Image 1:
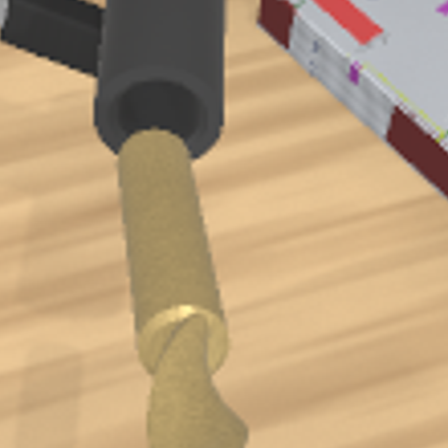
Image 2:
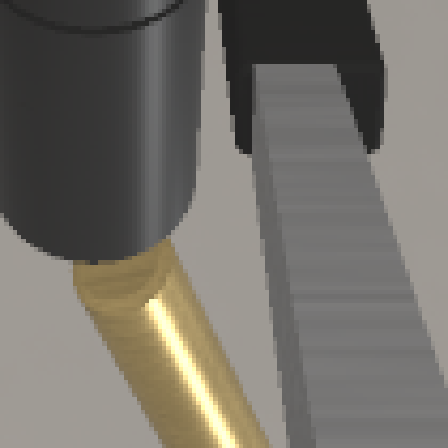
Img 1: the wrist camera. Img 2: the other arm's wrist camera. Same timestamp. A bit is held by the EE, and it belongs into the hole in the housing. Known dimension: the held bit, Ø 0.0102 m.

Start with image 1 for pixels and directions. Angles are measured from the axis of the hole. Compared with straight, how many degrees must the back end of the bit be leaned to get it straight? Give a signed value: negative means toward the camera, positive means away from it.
+17°

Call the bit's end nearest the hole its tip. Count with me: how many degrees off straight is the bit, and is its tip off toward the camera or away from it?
17 degrees, away from the camera.

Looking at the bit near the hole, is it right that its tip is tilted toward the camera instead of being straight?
No

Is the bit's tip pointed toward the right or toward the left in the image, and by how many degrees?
Toward the left, 6°

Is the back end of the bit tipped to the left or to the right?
right

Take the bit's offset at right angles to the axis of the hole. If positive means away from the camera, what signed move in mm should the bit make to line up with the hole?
+2.5 mm

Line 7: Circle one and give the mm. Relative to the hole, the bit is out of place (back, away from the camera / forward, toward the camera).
Forward, toward the camera, 2.5 mm

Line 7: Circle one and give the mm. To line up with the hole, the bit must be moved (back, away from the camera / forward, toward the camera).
Back, away from the camera, 2.5 mm
